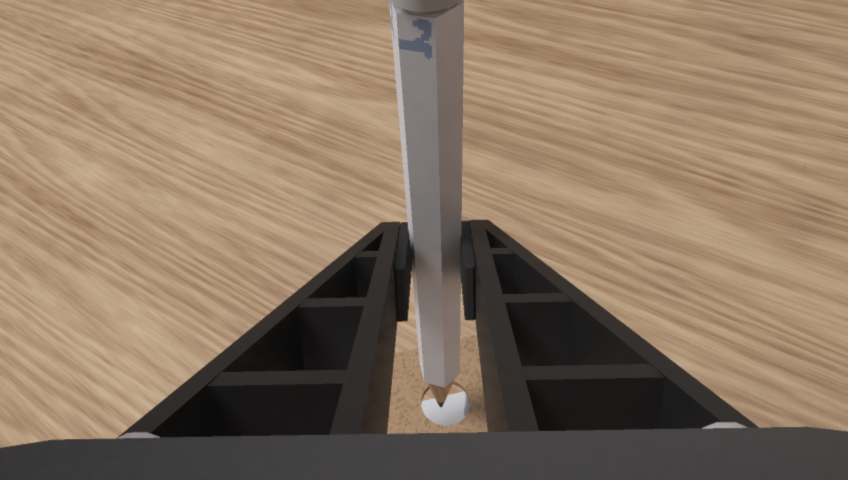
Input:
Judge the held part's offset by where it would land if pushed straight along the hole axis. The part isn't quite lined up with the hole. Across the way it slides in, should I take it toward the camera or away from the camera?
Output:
away
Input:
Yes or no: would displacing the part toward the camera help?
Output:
No
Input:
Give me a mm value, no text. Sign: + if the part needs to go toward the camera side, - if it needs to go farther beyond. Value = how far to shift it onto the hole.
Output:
-1.5
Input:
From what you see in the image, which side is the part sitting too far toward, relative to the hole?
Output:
The left
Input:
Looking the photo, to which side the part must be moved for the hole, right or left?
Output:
Right
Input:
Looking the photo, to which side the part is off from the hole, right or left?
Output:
Left
